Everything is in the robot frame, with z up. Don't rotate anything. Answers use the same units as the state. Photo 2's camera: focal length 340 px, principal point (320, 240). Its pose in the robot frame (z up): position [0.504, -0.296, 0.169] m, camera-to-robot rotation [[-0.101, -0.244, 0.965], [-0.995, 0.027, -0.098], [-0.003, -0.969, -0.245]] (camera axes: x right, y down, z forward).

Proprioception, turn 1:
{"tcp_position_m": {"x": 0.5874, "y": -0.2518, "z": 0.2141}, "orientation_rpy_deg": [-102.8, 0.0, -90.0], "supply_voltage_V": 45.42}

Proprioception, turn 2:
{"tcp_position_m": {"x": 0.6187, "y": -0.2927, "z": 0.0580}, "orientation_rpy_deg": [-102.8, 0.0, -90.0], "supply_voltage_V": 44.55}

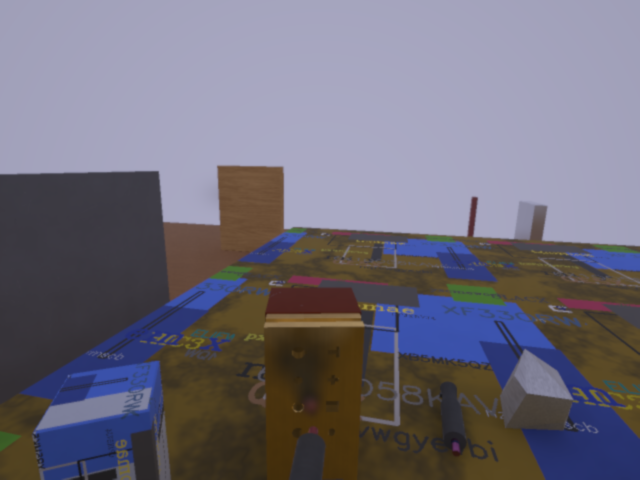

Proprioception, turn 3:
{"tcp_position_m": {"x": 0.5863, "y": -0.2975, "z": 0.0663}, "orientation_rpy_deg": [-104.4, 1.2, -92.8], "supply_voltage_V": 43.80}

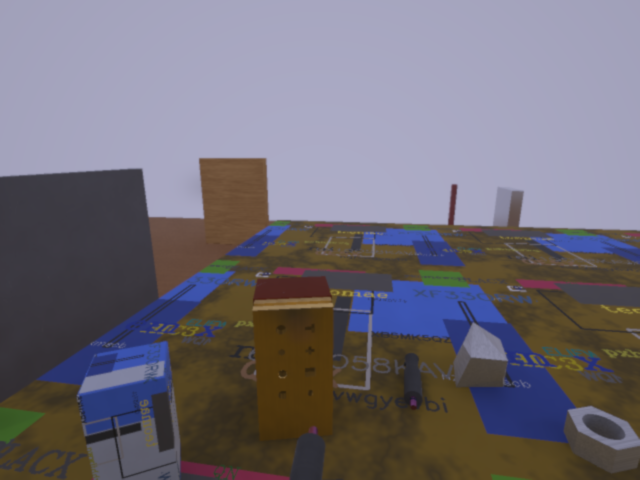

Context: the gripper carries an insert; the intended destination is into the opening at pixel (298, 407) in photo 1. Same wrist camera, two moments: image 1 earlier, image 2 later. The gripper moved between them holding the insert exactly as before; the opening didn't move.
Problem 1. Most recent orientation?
[-104.4, 1.2, -92.8]
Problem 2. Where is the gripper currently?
{"x": 0.5863, "y": -0.2975, "z": 0.0663}
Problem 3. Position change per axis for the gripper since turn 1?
{"x": -0.0011, "y": -0.0457, "z": -0.1478}
